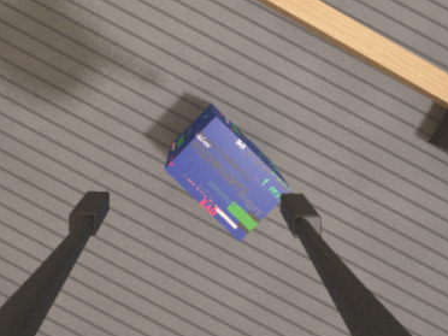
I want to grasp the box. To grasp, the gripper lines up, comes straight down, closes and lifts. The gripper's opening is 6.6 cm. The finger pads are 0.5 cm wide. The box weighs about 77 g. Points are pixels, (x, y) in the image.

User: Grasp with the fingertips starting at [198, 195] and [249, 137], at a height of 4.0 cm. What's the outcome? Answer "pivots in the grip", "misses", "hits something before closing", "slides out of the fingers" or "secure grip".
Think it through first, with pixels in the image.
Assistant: Way in: clear.
The fingers overlap it by 2.7 cm from their tips.
Width at the pads: 5.6 cm
Once gripped, the pads press on it head-on.
Weight: about 77 g
Center of mass: [223, 164], 0.1 cm horizontally from the middle of where it's gripped
The pads can hold that.
Answer: secure grip
